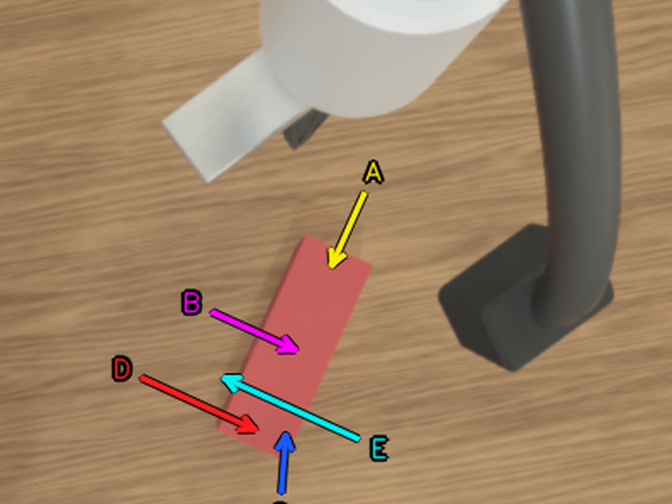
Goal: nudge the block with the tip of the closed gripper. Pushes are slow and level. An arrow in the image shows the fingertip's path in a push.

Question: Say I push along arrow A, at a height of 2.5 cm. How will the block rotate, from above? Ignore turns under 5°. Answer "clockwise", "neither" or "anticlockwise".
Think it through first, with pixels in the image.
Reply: The push goes from (364, 193) to (332, 264).
In the image, it goes mostly down.
The center of mass is at (291, 347).
The push's line passes through the center of mass.
Pushing down, through the center of mass, slides it with almost no turn.
Answer: neither
